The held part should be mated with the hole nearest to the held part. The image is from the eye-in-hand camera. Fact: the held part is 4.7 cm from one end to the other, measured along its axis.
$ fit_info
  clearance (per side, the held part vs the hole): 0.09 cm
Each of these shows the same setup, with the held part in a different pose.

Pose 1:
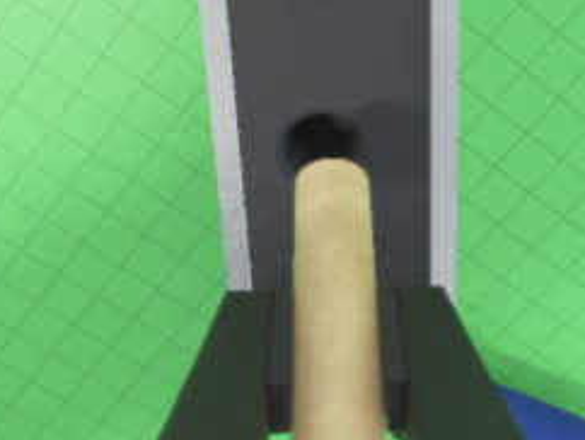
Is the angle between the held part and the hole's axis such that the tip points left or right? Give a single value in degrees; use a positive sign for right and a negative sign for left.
0
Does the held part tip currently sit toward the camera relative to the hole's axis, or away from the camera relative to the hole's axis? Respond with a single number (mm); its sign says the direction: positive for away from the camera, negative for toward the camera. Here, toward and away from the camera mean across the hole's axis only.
-1
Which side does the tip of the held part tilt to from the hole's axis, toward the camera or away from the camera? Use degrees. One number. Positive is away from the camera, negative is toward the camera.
-19
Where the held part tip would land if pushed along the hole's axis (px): (330, 144)

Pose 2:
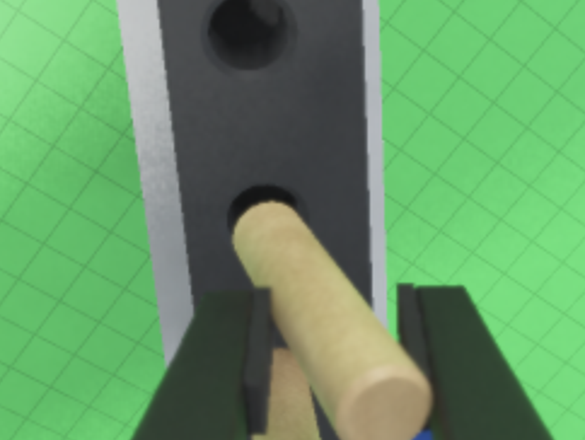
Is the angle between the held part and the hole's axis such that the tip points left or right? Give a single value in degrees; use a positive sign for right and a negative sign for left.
-11
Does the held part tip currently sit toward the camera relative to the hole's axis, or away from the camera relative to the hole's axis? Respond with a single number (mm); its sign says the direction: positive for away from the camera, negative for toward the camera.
-4
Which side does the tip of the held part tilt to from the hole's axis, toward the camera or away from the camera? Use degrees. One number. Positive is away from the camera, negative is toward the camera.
2
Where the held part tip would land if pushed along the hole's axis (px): (260, 201)

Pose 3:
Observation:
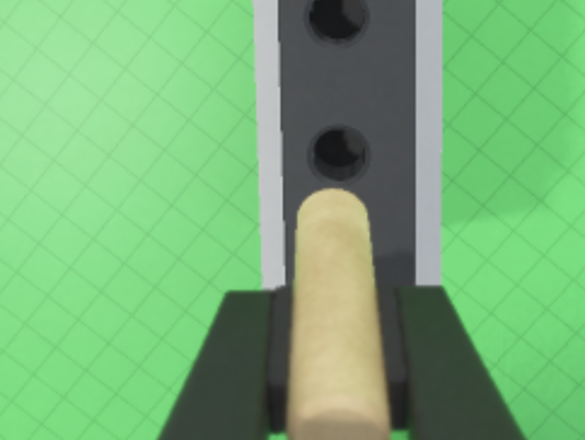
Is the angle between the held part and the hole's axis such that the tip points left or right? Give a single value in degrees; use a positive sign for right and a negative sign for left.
-2
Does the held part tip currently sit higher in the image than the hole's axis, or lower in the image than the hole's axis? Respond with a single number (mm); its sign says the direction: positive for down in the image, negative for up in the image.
-5
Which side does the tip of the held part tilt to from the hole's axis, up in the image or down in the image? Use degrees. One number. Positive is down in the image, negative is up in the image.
-13
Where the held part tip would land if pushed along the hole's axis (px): (339, 134)

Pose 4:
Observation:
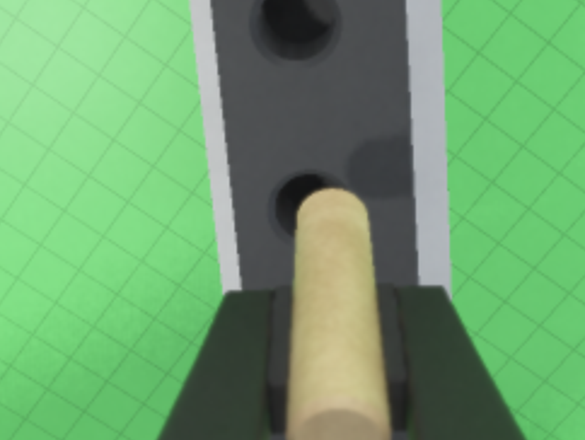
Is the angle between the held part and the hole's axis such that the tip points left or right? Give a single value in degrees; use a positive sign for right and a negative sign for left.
-1
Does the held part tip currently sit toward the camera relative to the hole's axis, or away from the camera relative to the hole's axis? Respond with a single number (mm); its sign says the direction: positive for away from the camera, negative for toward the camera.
-5
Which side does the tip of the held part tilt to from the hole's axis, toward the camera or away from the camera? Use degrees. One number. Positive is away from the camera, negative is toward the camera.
-6
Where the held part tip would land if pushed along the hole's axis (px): (332, 184)
